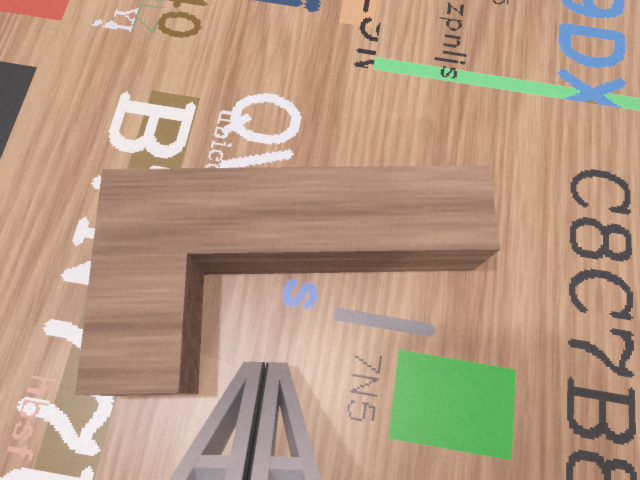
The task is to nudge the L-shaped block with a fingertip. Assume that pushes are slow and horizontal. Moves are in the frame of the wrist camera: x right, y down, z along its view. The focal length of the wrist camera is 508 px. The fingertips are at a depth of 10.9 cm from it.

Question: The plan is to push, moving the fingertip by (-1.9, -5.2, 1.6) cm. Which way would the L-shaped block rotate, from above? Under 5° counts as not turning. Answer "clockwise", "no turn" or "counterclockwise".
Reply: clockwise

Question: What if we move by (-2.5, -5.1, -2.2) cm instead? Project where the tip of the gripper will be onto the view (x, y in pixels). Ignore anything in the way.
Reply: (104, 112)
